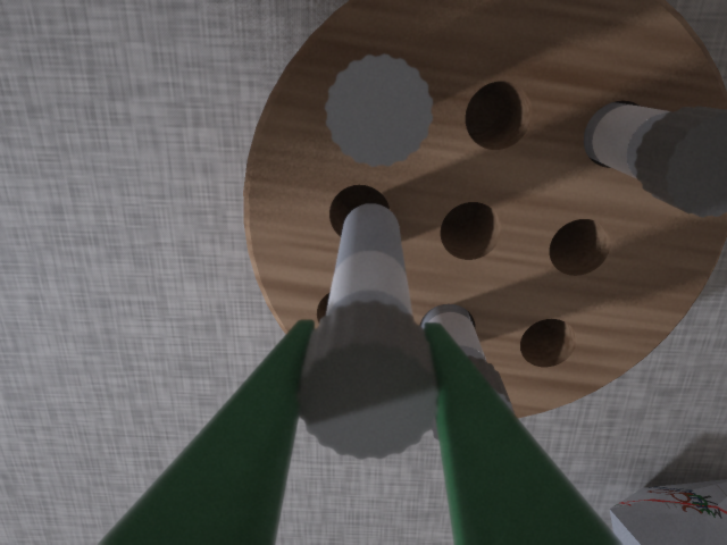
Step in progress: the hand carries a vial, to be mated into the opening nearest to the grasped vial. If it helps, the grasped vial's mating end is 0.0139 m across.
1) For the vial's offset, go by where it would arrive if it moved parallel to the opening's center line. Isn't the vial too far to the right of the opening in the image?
Yes

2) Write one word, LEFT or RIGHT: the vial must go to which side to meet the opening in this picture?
LEFT

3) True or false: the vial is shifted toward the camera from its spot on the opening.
False

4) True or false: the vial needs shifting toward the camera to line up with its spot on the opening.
True

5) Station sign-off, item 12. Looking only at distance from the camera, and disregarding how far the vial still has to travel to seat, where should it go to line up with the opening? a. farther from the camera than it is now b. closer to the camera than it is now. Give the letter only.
b
